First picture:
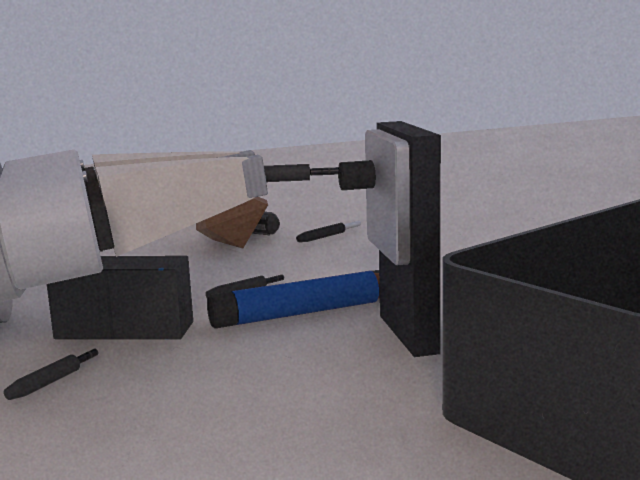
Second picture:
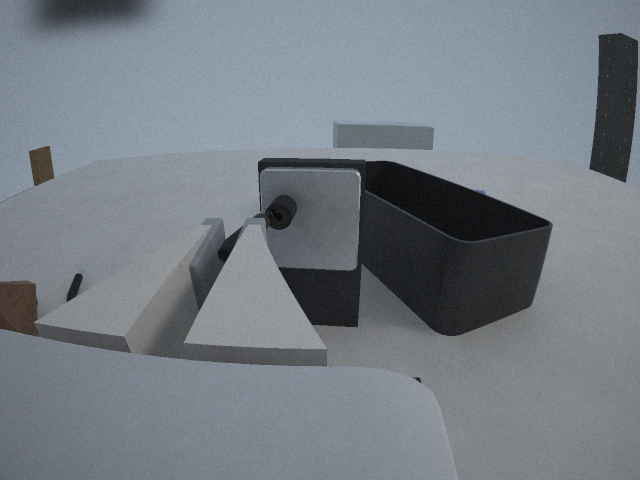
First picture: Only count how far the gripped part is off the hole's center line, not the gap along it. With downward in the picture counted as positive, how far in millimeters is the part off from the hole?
-2.7 mm
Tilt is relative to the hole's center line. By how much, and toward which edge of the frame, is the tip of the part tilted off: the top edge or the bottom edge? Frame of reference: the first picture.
2° toward the bottom edge
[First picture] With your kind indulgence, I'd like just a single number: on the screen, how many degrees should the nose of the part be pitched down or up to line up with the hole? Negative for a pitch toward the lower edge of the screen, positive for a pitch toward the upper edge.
+2°
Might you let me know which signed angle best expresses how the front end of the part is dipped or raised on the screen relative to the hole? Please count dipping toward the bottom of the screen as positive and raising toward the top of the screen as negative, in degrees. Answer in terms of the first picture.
+2°
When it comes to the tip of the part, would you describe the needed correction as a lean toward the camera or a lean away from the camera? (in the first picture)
Away
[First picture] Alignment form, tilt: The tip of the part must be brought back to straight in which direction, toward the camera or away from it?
The tip must be brought back 7° away from the camera.
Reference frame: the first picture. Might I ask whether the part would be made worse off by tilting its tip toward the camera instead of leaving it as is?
Yes
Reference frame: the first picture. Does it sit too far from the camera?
Yes.
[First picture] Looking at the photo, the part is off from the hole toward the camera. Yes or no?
No
